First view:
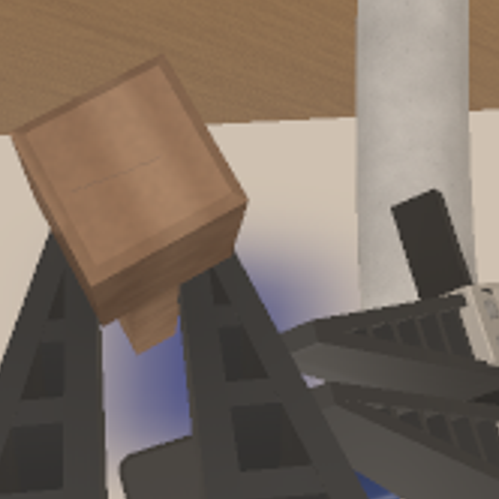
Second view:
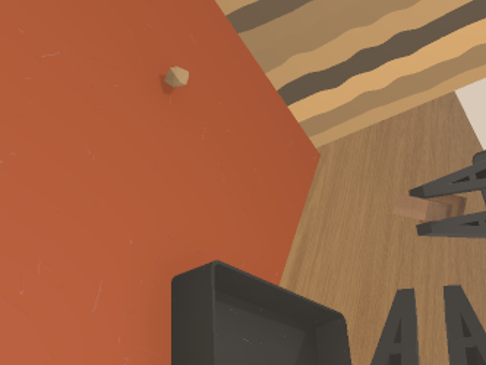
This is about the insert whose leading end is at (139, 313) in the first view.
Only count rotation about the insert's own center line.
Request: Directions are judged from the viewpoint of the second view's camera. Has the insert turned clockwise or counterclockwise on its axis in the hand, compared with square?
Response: clockwise
